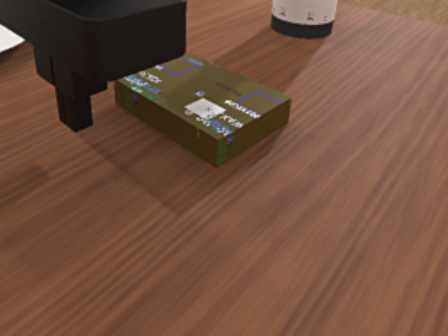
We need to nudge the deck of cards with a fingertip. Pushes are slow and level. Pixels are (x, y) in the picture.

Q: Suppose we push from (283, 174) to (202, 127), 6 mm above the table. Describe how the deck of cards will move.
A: It slides, and turns clockwise by about 10° (seen from above).

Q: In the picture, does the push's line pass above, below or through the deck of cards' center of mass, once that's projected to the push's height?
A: Below it

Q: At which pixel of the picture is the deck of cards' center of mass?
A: (200, 100)
